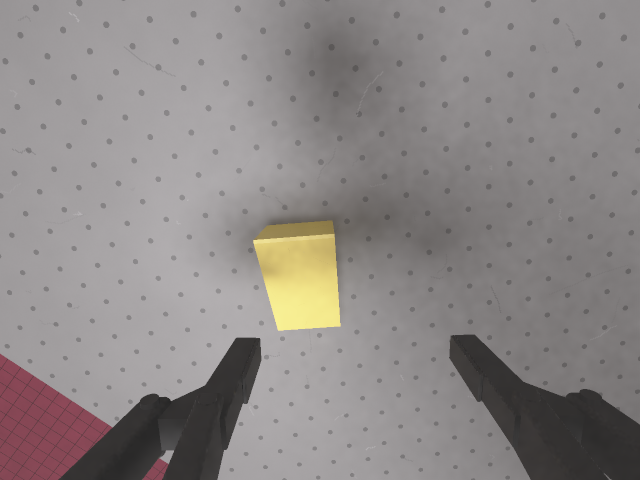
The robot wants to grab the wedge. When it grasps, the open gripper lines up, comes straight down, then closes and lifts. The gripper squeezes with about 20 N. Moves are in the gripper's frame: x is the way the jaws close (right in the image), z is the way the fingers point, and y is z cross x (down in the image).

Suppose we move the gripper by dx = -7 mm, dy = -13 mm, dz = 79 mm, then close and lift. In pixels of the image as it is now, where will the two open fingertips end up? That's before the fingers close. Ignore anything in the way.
(270, 259) and (390, 257)

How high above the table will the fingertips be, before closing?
17 mm

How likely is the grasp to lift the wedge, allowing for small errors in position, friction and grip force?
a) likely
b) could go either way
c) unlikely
c

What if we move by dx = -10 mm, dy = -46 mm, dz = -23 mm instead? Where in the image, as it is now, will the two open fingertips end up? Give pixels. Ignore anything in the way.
(202, 239) and (451, 234)

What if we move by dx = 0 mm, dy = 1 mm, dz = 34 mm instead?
(273, 313) and (424, 311)

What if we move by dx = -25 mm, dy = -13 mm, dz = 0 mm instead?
(189, 316) and (381, 313)

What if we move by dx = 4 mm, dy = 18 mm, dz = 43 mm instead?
(286, 337) and (425, 335)
